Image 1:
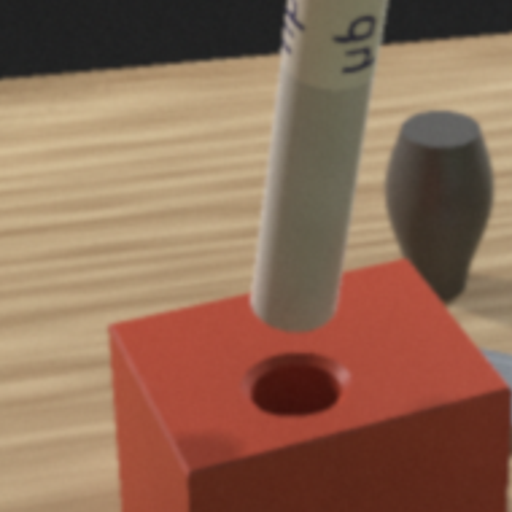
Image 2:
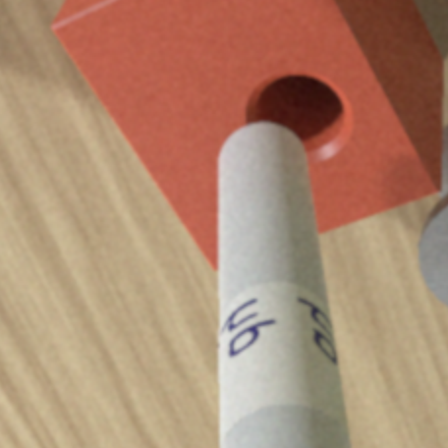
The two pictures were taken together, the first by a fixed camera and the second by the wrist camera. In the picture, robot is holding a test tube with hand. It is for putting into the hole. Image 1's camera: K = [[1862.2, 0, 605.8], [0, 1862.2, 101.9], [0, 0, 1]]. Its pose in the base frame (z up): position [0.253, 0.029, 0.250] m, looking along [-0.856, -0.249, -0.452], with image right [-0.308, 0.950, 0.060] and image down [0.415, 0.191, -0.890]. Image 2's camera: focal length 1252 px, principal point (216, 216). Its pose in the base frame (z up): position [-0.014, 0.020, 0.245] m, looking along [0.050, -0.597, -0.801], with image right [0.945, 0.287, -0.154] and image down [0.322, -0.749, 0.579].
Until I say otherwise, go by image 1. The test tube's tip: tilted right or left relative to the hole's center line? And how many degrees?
left, 7 deg

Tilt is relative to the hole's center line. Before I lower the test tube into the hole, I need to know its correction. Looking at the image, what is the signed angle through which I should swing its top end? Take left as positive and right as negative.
7°

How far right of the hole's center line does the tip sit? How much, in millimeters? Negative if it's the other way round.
0

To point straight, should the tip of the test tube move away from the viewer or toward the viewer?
toward

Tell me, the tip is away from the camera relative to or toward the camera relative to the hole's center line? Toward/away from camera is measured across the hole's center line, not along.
away

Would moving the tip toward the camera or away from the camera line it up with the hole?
toward
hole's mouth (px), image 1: (296, 383)
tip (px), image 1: (293, 306)
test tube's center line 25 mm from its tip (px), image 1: (308, 199)
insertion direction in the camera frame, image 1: [-0.06, 0.89, 0.45]
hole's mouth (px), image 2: (298, 118)
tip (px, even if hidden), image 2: (262, 160)
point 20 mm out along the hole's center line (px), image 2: (286, 179)
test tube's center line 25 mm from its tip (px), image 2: (268, 228)
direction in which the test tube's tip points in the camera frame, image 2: [0.00, -0.46, 0.89]
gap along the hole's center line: 13 mm
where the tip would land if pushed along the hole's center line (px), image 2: (271, 121)
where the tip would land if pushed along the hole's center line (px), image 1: (294, 367)

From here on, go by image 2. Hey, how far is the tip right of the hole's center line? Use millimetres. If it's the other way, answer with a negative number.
-5

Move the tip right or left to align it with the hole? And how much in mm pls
right, 5 mm

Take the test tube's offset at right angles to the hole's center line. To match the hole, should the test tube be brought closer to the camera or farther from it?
Closer

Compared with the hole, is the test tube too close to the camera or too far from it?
Too far
